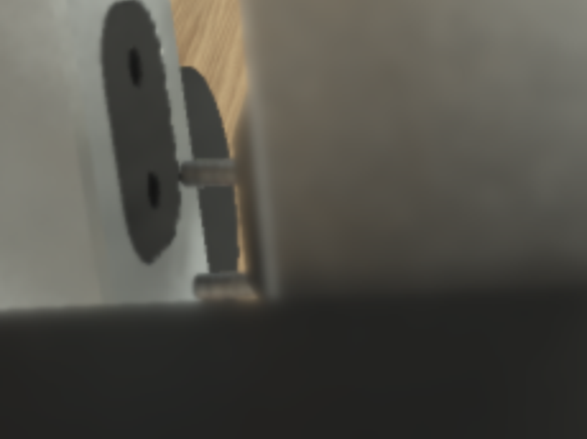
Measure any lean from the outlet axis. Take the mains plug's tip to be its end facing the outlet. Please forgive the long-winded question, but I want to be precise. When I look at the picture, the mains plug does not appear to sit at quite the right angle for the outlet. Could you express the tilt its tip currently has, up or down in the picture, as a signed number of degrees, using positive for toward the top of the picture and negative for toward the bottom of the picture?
+2.2°
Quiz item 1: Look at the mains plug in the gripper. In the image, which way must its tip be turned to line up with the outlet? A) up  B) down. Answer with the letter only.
B
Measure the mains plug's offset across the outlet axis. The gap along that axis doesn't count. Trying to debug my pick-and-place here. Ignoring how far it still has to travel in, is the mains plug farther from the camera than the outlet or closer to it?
Farther
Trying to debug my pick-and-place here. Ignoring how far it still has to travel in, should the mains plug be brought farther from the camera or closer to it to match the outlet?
Closer
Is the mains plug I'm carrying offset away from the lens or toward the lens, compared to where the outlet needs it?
It's offset away from the lens.
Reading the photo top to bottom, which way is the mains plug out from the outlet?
Toward the bottom
